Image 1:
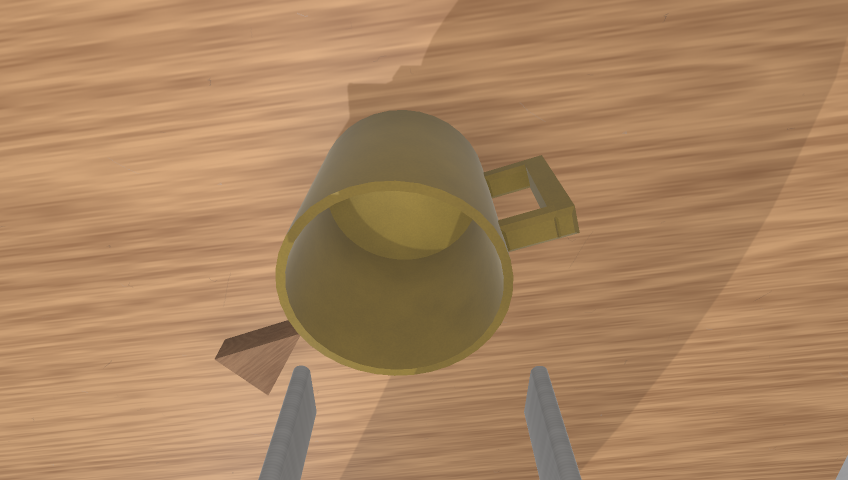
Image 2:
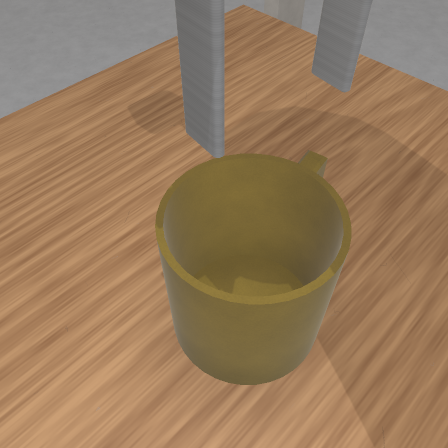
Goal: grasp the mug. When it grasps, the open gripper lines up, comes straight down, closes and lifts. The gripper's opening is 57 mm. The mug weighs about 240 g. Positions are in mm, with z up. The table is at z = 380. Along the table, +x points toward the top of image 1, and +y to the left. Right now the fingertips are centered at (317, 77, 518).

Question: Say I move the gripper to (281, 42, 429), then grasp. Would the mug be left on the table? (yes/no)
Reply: yes

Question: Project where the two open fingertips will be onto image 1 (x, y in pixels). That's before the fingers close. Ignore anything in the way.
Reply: (435, 295) and (556, 295)
